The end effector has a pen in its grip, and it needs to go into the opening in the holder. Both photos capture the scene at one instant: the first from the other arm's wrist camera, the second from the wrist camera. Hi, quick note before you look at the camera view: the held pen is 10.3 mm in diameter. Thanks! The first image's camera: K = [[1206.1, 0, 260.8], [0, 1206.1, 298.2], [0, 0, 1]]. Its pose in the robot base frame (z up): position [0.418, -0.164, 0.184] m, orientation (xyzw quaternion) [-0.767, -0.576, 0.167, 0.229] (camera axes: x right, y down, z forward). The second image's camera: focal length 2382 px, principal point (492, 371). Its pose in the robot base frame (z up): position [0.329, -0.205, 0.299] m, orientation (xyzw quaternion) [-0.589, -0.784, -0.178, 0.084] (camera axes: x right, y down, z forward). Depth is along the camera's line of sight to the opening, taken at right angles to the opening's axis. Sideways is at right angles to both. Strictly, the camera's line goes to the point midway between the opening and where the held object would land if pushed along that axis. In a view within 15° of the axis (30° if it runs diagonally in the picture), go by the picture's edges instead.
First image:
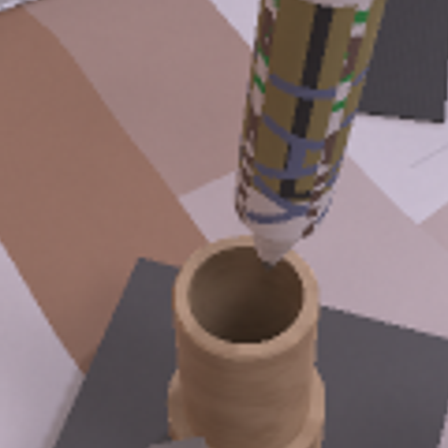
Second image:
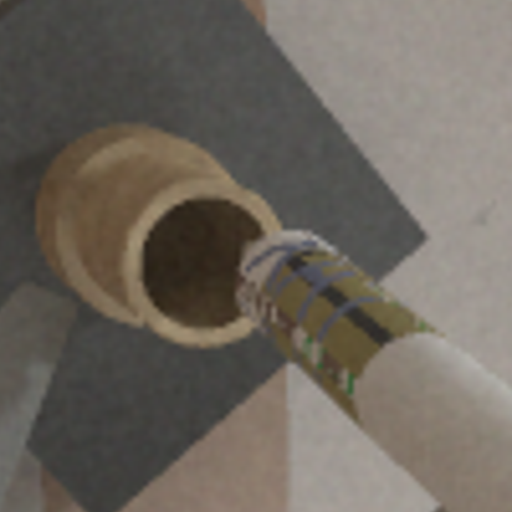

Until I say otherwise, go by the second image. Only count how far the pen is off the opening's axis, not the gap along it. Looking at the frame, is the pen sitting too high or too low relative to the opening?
Too high
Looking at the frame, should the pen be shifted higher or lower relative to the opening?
Lower
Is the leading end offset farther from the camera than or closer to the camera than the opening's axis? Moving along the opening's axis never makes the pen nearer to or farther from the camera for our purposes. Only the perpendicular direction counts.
Farther
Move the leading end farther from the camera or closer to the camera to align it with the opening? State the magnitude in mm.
3 mm closer
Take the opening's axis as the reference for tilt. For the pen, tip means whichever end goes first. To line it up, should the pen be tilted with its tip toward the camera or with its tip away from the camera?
Tilt it 5° with its tip away from the camera.
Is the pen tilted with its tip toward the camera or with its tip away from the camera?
It's tilted 5° with its tip toward the camera.
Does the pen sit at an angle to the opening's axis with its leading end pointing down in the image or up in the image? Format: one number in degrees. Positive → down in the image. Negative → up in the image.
-5
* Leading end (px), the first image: (267, 266)
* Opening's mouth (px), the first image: (245, 293)
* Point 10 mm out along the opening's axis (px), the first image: (245, 243)
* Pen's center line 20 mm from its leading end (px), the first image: (287, 168)
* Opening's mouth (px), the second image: (206, 263)
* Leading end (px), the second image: (247, 245)
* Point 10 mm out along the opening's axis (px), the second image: (230, 277)
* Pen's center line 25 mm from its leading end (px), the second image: (323, 312)
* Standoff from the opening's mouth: 0 mm
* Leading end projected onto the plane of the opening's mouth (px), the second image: (246, 245)
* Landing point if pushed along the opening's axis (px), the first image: (267, 267)
